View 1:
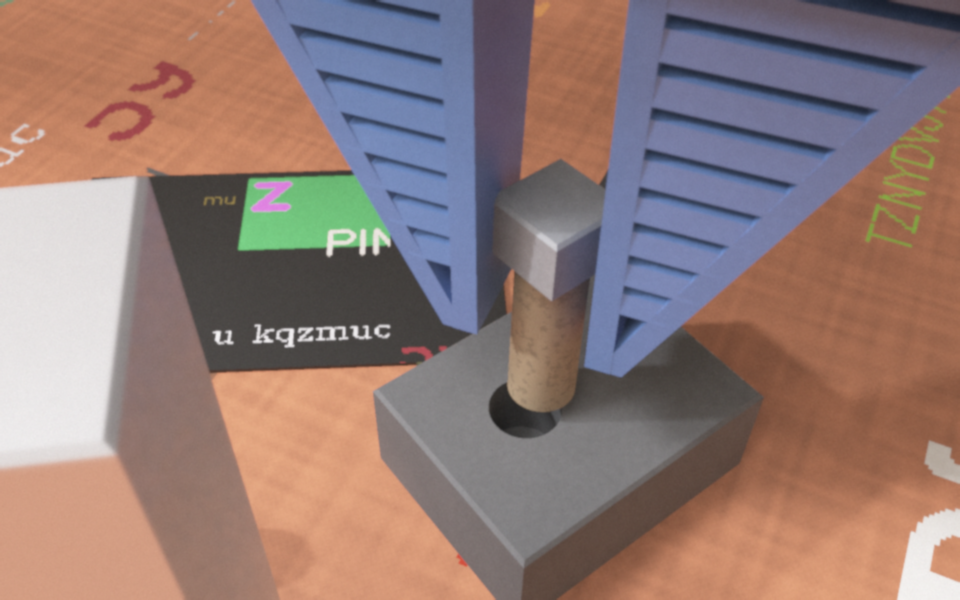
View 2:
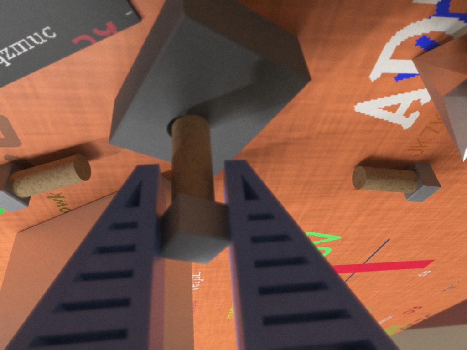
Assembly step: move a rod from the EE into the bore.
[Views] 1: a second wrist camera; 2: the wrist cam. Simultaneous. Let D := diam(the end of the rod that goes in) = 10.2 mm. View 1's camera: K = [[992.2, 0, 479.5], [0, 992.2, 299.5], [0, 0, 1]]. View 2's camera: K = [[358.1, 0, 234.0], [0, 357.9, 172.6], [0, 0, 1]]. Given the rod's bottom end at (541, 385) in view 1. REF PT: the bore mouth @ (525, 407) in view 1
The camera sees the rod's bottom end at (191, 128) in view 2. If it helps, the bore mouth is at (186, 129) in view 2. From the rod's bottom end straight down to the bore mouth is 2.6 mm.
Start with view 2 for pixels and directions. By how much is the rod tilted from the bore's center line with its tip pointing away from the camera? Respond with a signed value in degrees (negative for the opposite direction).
2
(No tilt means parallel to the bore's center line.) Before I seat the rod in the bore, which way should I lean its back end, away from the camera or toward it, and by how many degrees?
Away from the camera, by 2 degrees.
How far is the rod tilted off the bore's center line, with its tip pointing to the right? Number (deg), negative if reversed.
0
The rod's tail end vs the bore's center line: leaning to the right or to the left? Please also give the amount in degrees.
0 deg
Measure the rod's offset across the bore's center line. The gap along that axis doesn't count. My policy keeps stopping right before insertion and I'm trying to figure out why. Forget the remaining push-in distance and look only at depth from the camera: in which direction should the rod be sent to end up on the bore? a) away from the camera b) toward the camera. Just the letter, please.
a
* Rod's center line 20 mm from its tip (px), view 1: (550, 291)
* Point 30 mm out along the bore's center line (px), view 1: (535, 269)
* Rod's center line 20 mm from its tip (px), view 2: (192, 187)
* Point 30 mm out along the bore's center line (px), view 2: (189, 222)
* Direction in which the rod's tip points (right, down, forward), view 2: [-0.10, -0.79, 0.61]
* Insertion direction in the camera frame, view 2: [-0.10, -0.81, 0.58]
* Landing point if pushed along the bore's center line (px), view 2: (190, 121)
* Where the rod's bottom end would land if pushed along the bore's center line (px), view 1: (540, 395)
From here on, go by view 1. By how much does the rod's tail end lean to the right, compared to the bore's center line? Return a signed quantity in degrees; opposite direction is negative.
0
